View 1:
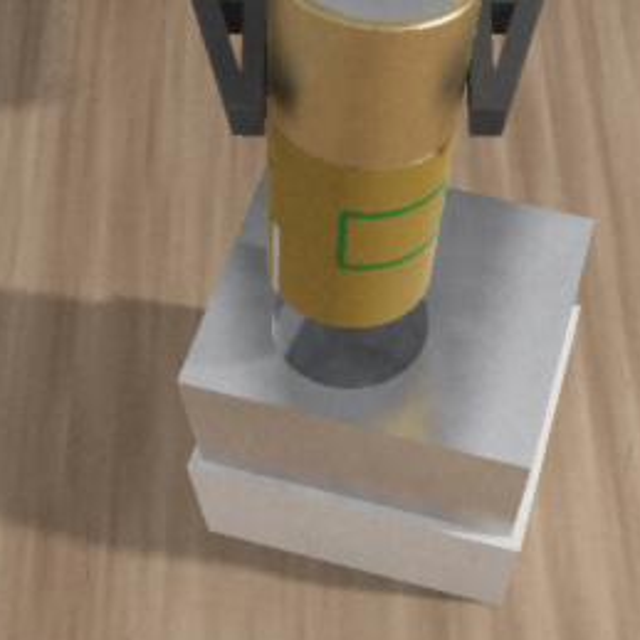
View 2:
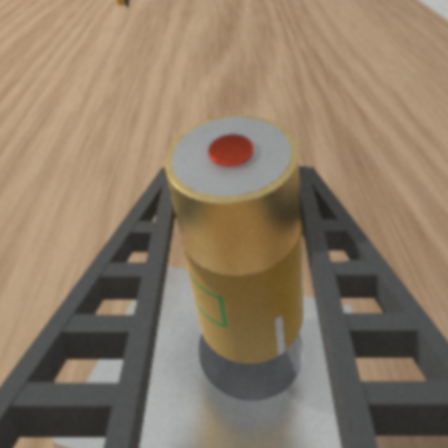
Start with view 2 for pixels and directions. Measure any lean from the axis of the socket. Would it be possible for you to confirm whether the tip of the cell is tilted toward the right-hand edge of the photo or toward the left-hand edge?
It is tilted toward the right-hand edge.

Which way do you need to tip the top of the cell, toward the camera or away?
away

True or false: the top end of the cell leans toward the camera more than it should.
True
